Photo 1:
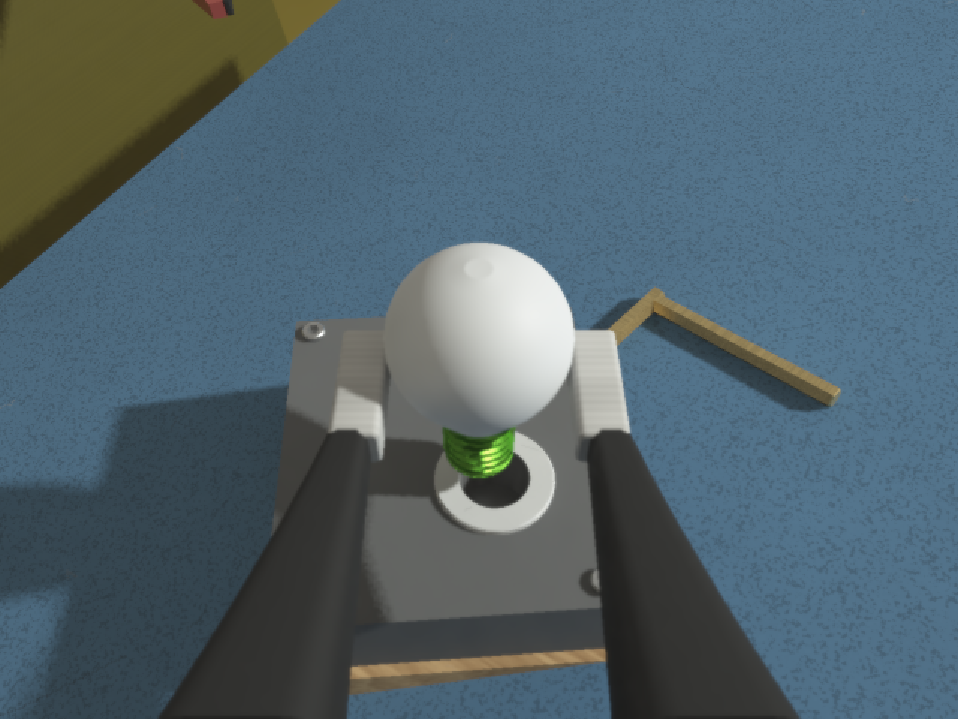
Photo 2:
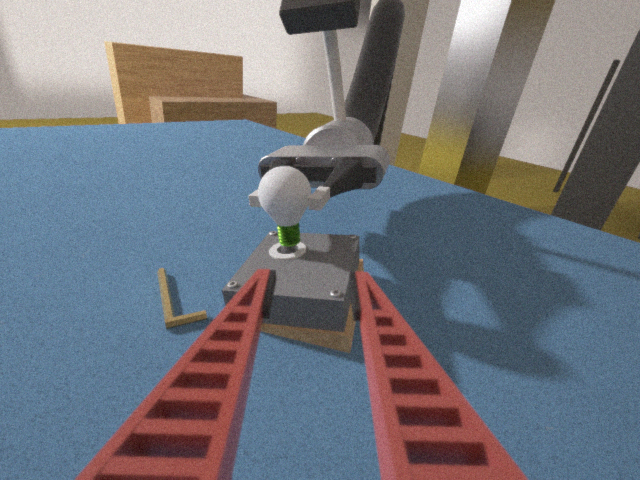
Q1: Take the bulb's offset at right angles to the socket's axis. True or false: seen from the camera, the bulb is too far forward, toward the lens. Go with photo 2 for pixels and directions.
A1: True
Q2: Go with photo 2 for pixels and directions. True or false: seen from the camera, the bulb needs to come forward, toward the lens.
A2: False
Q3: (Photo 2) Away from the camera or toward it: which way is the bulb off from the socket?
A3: toward
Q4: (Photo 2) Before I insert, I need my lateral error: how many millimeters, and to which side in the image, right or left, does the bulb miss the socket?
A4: 2 mm, right
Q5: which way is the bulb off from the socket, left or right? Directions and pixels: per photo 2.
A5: right
